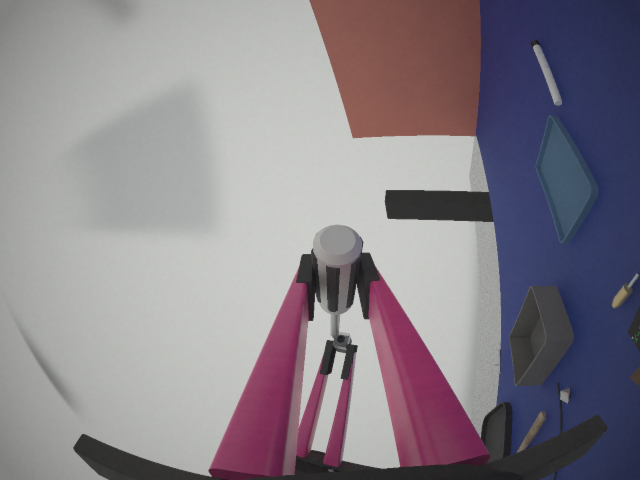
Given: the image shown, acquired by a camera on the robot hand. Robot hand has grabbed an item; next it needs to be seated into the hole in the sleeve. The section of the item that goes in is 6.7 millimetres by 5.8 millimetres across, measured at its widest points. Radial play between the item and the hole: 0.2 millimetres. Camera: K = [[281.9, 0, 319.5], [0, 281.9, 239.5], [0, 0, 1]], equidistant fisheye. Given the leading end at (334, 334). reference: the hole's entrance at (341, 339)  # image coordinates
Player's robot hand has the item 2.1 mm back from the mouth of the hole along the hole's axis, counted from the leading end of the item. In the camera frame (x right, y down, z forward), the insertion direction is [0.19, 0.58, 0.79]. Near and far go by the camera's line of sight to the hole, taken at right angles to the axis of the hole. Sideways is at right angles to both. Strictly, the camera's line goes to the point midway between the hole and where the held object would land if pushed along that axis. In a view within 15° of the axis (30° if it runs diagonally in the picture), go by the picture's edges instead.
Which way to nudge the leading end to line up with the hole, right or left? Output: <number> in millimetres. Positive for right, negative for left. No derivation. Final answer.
3.3
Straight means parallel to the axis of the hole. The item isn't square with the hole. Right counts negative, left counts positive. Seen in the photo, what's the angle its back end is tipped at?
-8°
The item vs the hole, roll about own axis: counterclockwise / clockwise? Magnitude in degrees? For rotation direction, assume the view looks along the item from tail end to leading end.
Hard to tell from this view: probably between 14° clockwise and 17° counterclockwise. A closer look or another angle would help.
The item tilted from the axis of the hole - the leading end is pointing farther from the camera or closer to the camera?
Farther
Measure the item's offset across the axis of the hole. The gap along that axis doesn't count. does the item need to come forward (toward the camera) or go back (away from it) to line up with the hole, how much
forward, 5.2 mm
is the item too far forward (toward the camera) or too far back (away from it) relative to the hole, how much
too far back, 5.2 mm
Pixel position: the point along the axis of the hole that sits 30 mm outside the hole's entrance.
(336, 328)
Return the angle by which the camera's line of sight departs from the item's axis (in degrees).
16
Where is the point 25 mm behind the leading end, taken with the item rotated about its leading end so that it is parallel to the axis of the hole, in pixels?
(329, 325)
